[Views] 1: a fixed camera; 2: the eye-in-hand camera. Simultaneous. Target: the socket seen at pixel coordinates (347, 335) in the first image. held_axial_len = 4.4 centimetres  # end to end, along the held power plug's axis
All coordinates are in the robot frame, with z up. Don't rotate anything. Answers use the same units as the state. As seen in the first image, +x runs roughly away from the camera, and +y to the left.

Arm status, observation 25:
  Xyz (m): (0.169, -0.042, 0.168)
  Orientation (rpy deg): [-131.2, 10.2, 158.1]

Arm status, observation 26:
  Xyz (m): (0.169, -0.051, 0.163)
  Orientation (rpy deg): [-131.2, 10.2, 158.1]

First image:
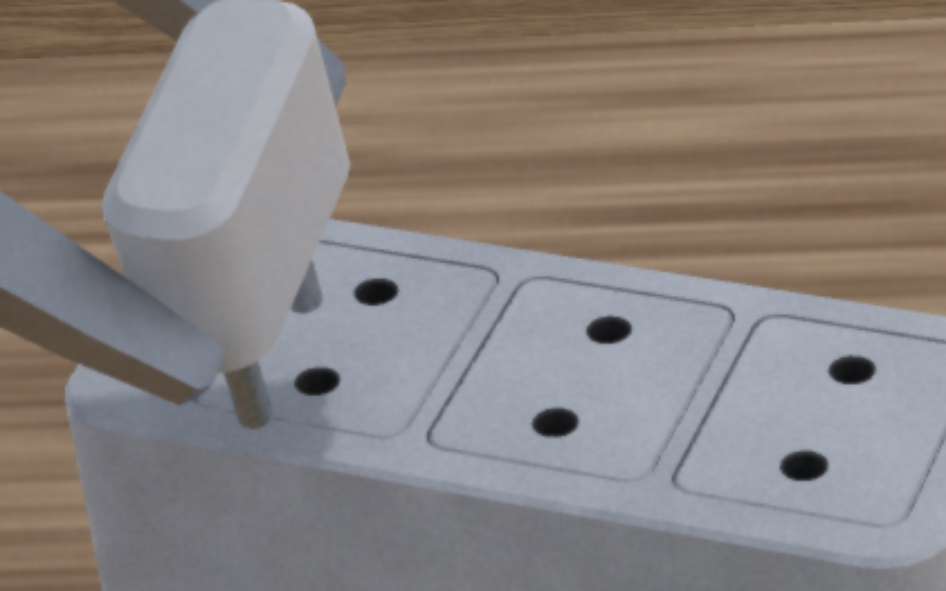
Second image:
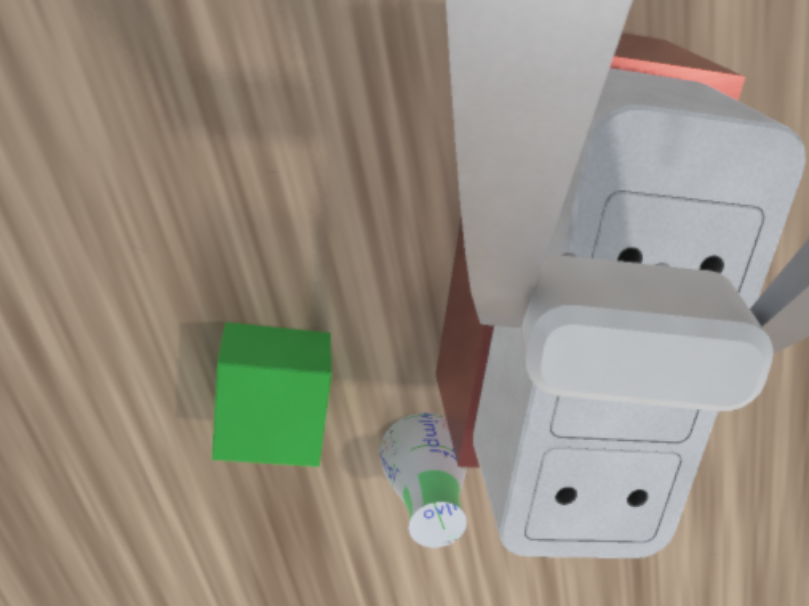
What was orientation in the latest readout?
[-131.2, 10.2, 158.1]

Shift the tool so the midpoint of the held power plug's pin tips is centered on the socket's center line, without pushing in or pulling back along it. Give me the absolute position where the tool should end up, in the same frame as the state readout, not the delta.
(0.183, -0.059, 0.163)

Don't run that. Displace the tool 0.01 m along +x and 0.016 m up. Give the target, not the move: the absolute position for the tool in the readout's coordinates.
(0.179, -0.051, 0.179)

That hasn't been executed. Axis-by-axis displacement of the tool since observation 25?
(0.000, -0.009, -0.005)
